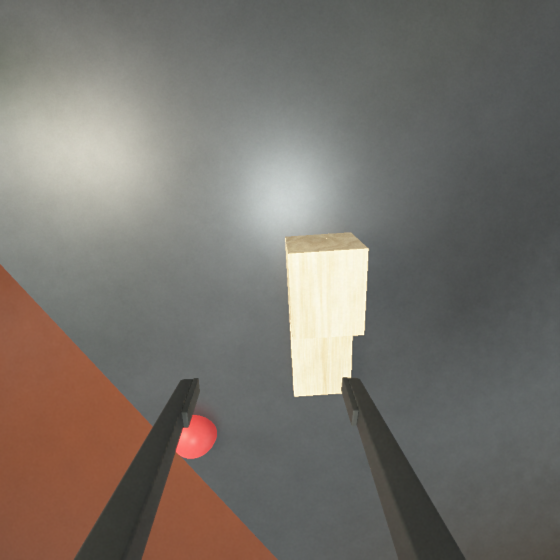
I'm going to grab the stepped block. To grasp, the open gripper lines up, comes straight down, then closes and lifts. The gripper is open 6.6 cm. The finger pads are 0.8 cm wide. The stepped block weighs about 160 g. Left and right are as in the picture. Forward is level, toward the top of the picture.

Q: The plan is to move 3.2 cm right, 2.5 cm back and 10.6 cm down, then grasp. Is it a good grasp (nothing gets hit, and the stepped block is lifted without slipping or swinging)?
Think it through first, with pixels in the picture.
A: Open fingertips: (270, 318) and (350, 318)
Their height above the table: 2.8 cm
Way in: a finger hits the stepped block at (360, 327).
Answer: No.

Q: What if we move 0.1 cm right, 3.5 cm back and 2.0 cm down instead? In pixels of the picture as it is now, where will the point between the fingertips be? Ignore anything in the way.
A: (272, 409)

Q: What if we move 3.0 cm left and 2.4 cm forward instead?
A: (201, 340)
